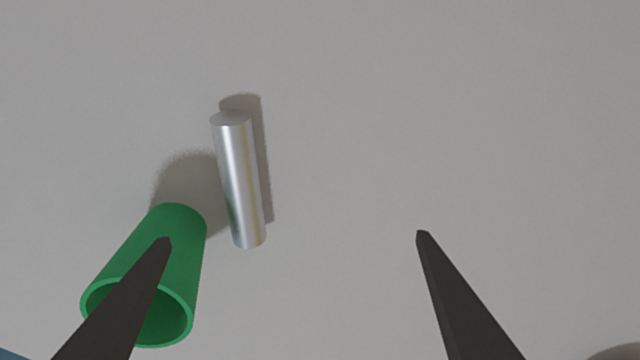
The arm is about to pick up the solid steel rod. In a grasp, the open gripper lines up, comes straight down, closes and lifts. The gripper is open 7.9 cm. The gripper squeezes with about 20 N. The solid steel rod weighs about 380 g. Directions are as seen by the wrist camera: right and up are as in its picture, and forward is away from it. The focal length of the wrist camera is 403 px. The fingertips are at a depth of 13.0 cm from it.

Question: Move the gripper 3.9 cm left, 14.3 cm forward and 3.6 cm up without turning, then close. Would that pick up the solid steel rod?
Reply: Yes.
